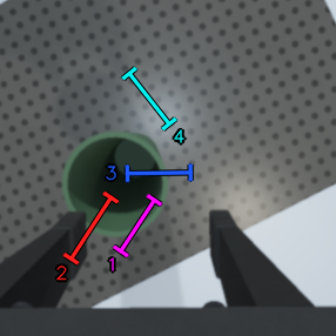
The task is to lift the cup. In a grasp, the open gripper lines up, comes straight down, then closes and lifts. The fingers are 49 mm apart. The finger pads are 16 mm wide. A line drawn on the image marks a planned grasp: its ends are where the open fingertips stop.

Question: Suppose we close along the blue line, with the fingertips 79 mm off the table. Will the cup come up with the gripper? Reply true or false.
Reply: true
